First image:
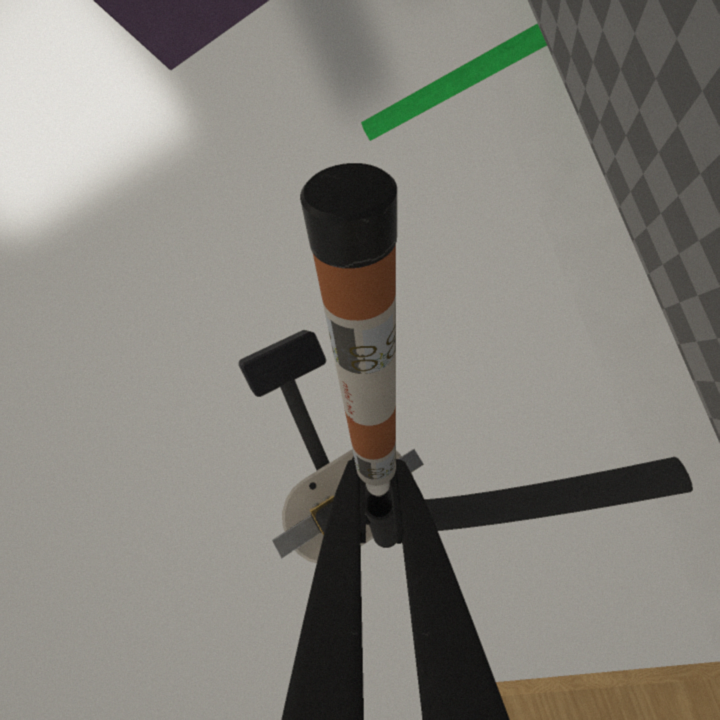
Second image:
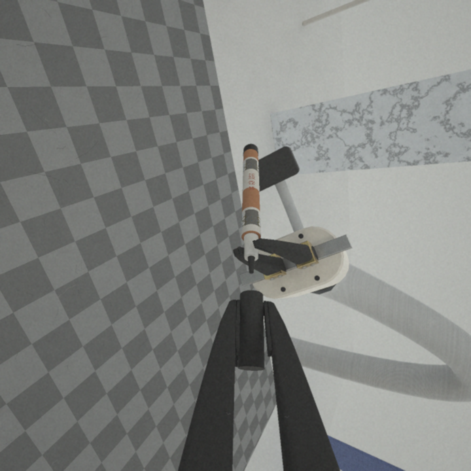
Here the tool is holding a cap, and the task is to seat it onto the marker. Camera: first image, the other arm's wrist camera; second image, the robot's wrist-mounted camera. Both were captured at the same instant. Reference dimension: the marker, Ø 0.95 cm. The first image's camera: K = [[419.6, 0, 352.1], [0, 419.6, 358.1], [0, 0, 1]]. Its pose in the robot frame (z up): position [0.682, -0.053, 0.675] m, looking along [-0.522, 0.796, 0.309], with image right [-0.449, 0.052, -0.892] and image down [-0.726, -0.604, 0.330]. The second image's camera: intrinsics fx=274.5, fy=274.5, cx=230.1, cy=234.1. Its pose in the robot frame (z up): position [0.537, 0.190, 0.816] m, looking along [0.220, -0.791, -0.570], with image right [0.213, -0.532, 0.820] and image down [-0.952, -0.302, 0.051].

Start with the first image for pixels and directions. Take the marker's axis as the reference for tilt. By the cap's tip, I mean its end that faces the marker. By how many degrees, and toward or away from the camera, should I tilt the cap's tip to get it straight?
5 degrees, toward the camera.
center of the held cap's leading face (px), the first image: (379, 503)
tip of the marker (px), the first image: (378, 493)
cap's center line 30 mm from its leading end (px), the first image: (384, 527)
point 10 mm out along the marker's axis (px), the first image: (379, 501)
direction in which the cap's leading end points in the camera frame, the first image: [-0.13, -0.64, -0.76]
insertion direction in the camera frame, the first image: [-0.08, -0.58, -0.81]
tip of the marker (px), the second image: (251, 272)
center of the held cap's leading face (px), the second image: (251, 294)
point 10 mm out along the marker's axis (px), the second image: (251, 287)
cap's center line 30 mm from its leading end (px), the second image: (251, 350)
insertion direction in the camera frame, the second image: [0.04, -0.77, 0.64]
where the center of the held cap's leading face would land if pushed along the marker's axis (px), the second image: (251, 271)
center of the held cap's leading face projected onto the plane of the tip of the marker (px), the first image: (378, 492)
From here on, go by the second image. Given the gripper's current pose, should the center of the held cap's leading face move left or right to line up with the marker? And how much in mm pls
0 mm
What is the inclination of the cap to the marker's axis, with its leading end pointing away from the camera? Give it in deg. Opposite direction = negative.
-5
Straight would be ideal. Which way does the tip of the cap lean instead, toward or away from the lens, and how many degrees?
Toward the lens, 5°
